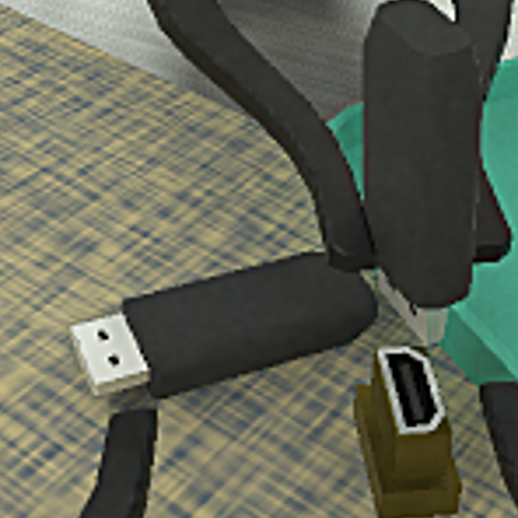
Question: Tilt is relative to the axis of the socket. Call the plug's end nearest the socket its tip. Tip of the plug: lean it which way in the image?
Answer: Left
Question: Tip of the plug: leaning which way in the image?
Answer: Right
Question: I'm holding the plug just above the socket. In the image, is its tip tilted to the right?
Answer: Yes
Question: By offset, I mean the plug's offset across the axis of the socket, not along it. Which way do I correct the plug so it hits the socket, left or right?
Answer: right
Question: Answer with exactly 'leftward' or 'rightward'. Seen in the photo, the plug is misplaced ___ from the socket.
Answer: leftward
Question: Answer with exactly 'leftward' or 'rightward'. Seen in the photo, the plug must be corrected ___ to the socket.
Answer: rightward
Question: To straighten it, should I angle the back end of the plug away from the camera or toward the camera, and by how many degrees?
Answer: Away from the camera, 2 degrees
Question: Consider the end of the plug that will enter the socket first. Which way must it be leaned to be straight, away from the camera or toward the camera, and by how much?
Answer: Toward the camera, 2°
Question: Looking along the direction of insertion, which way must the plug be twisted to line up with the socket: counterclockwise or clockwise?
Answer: clockwise
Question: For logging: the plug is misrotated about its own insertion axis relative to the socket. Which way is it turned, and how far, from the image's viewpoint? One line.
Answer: counterclockwise 18 degrees
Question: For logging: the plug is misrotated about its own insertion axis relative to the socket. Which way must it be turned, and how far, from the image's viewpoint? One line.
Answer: clockwise 18 degrees
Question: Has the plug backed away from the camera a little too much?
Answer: Yes
